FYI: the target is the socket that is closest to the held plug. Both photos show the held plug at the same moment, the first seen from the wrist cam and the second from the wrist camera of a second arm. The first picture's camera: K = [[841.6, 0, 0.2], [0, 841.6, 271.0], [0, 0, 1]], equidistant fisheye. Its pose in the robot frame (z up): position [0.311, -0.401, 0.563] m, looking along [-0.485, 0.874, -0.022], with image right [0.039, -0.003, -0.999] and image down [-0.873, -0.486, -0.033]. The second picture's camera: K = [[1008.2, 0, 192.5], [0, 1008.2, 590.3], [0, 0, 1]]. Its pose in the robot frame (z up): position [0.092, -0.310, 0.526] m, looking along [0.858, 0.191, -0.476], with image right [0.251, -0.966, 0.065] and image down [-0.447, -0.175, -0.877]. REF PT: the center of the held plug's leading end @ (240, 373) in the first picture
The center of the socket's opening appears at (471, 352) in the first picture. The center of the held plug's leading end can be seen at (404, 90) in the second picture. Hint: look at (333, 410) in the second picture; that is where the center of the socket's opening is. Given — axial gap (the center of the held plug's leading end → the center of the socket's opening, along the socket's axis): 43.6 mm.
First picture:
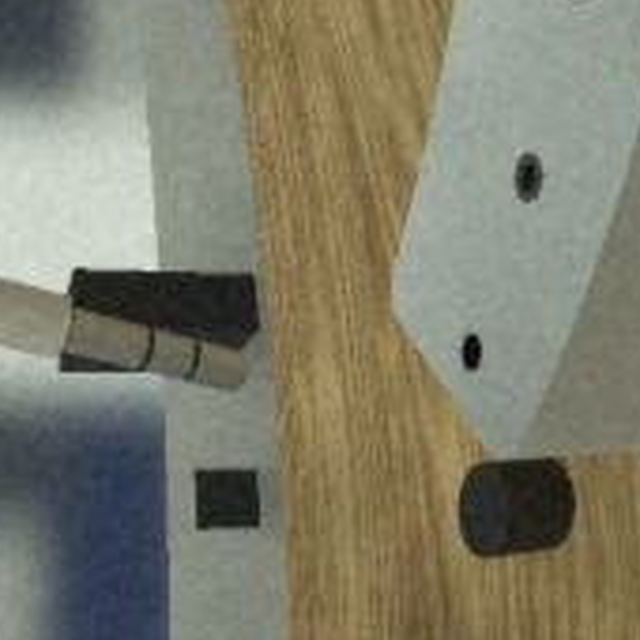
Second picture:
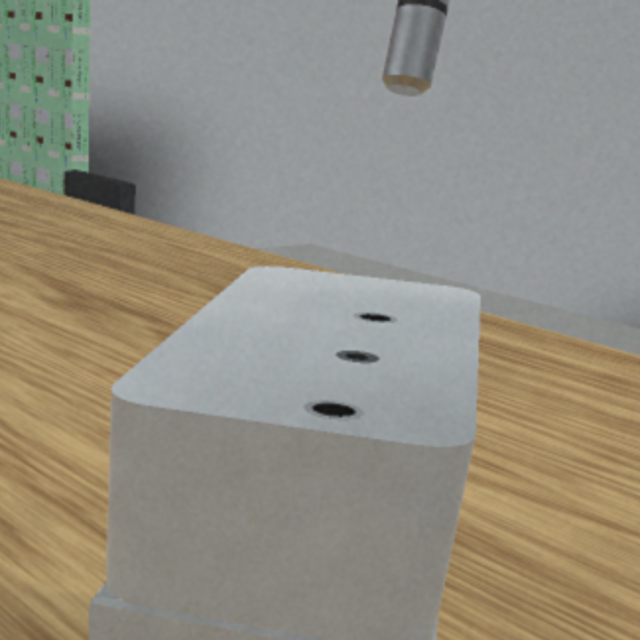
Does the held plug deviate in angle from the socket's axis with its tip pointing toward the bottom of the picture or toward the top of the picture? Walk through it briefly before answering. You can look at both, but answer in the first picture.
Tip at (240, 373)
30 mm back along its center line: (59, 327)
If it were straight, that would be at (45, 369)
The difference has a component of 42.4 px toward the top of the picture
At about 6.92 px/mm, that's 42.4 / 6.92 = 6.1 mm
Its back end leans asin(6.1 / 30) = 12° that way, so its tip points toward the bottom of the picture
So: down
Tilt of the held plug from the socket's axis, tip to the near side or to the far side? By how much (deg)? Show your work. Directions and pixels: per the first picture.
If it were straight, the held plug would be seen about 72° from end-on
It's seen about 61° from end-on
Its back end leans 72 - 61 = 11° to the near side, so its tip points to the far side
So: 11° to the far side
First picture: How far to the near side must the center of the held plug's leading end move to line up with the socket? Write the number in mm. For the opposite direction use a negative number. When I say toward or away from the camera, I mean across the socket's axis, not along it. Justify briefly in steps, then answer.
The first picture: tip at (240, 373), socket at (471, 352)
The second picture: tip at (404, 90), socket at (333, 410)
Let g be the gap along the axis, d the offset away from the first picture's camera, and s the offset downward in the first picture
s ≈ 3.4 mm
In the first picture it looks 35.2 mm out along the axis: 0.83 g + 0.55 d - 0.01 s = 35.2
In the second picture it looks 3.4 mm across the axis (right is positive): -0.87 d + 0.5 s = 3.4
Solving: g = 43.7 mm, d = -2.0 mm
So: -2.0
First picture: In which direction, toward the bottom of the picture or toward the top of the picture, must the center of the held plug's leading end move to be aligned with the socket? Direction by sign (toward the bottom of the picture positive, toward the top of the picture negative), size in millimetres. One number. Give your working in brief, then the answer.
Tip at (240, 373), socket at (471, 352)
Gap along the axis ≈ 43.6 mm
Pushed straight in, it lands at (477, 372)
Its miss has a component of 20.0 px toward the bottom of the picture
Scale that way ≈ 5.9 px/mm
Offset = 20.0 / 5.9 = 3.4 mm
So: -3.4
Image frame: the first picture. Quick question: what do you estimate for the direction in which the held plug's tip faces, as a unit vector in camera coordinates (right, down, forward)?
[0.95, 0.26, 0.20]
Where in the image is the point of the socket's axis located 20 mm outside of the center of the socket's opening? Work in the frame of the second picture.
(352, 274)
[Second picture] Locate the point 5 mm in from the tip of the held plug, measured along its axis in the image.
(413, 48)
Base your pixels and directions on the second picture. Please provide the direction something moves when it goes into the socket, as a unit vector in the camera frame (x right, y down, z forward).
[-0.06, 0.88, 0.48]
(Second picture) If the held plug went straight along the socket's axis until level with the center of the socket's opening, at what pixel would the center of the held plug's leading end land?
(356, 416)
